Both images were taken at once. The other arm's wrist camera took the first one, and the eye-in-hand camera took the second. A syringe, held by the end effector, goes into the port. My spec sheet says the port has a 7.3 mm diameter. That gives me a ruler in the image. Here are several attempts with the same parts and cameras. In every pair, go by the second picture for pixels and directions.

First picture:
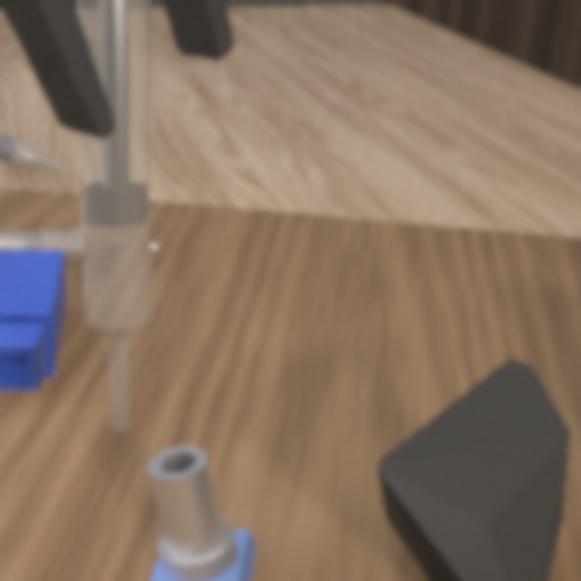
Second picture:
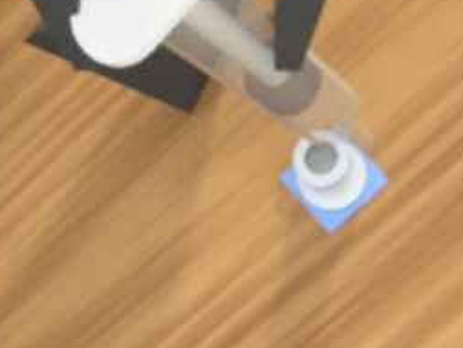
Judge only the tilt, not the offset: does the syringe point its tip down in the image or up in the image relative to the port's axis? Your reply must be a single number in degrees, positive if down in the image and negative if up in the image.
2
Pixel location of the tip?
(364, 142)
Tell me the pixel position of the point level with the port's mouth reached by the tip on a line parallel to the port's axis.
(369, 157)

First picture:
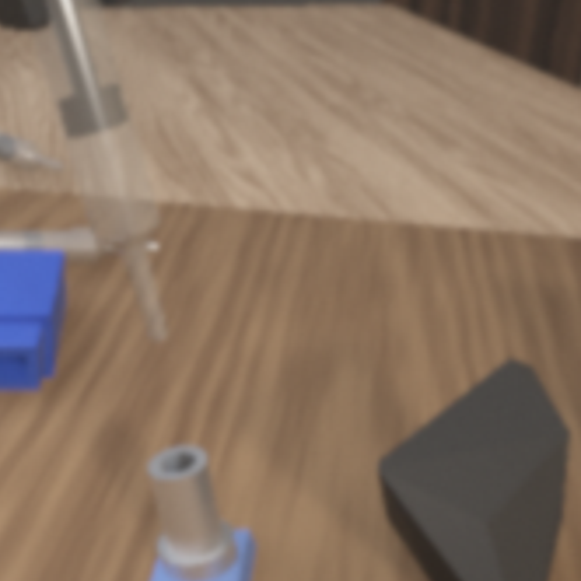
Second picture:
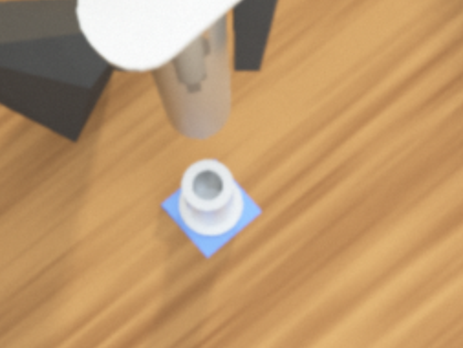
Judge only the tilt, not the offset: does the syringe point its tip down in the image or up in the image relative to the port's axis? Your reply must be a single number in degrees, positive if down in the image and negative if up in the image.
-6
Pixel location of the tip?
(202, 130)
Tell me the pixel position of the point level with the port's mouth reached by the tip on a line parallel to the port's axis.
(208, 168)

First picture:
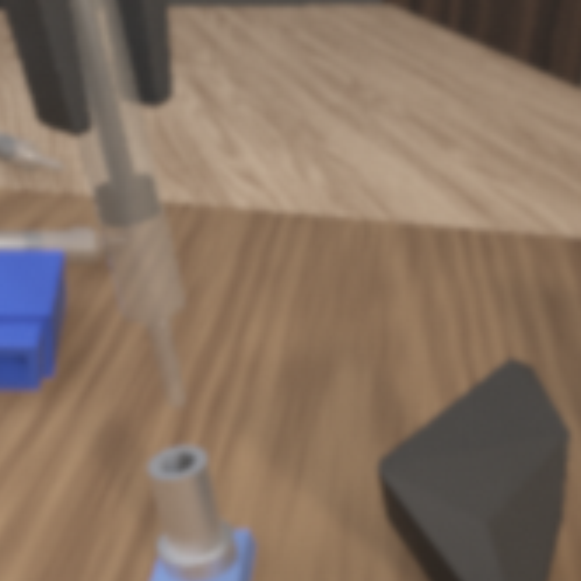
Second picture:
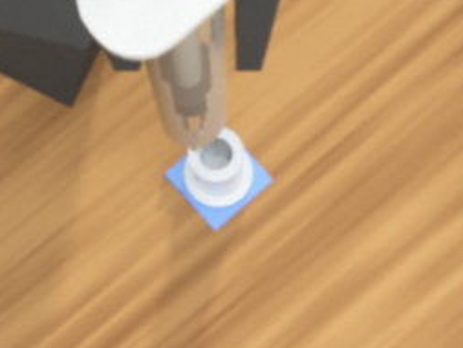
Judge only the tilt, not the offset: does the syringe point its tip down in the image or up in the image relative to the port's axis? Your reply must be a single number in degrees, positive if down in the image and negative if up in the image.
0
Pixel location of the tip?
(197, 144)
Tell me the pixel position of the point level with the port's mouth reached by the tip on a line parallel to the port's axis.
(199, 157)
